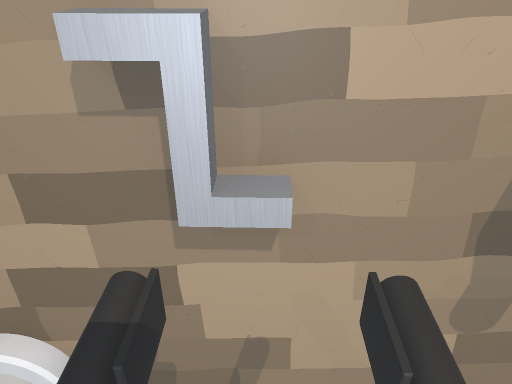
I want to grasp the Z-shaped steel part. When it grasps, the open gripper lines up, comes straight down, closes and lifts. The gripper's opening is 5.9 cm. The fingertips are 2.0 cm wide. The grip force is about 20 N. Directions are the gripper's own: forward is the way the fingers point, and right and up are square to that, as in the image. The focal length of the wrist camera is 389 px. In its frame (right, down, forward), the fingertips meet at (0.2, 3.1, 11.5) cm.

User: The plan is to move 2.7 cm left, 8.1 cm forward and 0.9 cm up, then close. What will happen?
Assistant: It's held firmly, and lifts cleanly.

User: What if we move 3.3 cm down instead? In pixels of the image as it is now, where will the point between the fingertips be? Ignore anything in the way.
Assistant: (261, 367)

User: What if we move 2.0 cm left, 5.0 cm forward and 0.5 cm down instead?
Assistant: (215, 217)

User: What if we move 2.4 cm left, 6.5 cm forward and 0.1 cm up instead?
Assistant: (209, 186)

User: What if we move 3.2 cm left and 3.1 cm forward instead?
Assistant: (175, 232)

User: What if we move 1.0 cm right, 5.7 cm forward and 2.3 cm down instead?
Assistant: (286, 240)

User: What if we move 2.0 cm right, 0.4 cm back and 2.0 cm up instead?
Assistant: (341, 249)

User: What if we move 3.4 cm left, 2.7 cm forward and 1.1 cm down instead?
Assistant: (171, 263)
